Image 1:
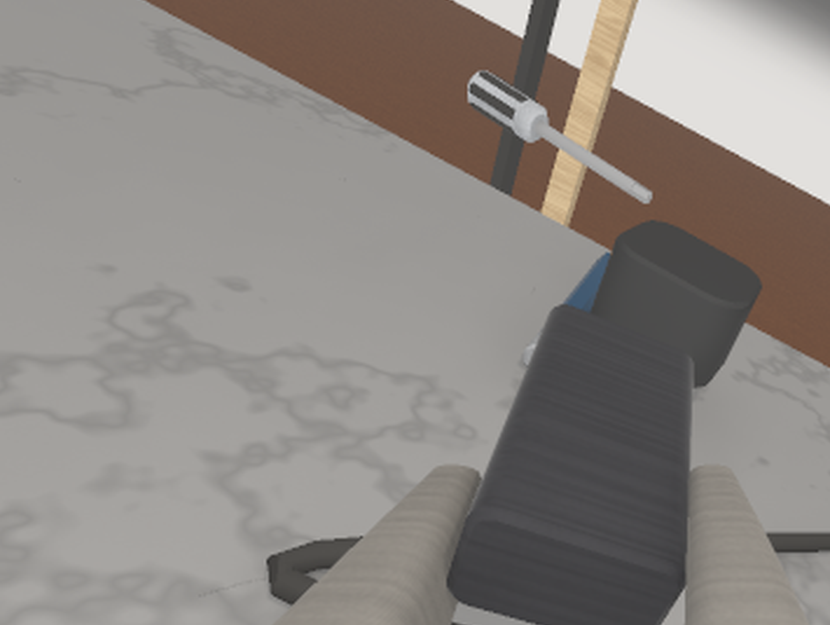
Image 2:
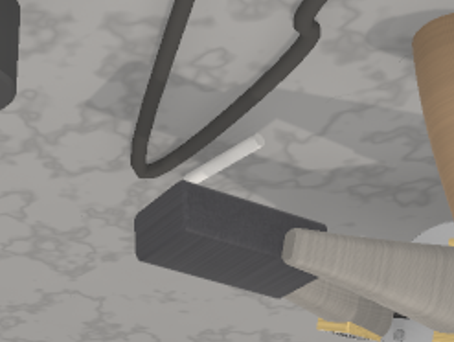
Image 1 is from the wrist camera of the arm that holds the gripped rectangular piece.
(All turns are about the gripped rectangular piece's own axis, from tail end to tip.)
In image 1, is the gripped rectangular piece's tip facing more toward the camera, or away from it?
Away
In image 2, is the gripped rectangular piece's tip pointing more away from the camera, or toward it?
Toward
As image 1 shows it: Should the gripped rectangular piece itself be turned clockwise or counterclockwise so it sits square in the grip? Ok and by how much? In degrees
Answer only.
Counterclockwise, 24°
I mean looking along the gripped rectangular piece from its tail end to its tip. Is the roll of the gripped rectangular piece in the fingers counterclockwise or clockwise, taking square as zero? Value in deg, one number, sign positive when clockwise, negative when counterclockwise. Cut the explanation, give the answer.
24
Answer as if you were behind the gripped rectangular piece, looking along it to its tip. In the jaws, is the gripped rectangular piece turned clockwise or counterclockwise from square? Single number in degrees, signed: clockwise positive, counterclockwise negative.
24
